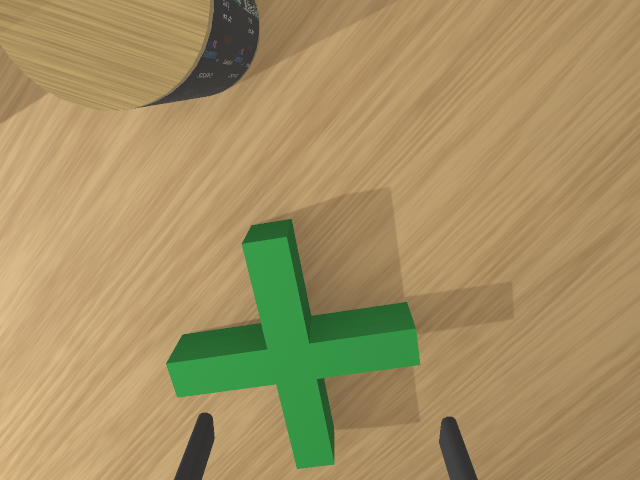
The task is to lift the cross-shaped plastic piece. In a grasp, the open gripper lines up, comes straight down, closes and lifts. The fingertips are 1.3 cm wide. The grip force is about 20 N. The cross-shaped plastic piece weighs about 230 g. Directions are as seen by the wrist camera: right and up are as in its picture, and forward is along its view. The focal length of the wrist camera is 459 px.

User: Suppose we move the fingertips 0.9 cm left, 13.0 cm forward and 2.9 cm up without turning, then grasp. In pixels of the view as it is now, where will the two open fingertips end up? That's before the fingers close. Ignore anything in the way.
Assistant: [247, 295] and [370, 296]

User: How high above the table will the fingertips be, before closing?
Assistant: 1.2 cm

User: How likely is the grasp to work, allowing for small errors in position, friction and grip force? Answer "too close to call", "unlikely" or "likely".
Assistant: likely

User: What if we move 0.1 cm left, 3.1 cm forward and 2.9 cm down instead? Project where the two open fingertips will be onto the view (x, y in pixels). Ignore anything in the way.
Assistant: [229, 466] and [417, 469]

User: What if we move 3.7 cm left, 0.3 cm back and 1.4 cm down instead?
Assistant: [105, 471] and [332, 475]

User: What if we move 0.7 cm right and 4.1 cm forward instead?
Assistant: [252, 387] and [430, 389]

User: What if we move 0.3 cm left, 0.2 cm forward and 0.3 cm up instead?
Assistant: [207, 415] and [428, 418]

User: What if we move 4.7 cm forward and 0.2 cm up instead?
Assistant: [239, 378] and [411, 380]

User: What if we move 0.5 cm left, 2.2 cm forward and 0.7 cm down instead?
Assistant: [214, 421] and [411, 424]

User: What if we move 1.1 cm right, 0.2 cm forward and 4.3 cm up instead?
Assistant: [247, 299] and [468, 302]

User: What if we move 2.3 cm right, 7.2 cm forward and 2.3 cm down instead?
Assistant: [294, 413] and [448, 416]
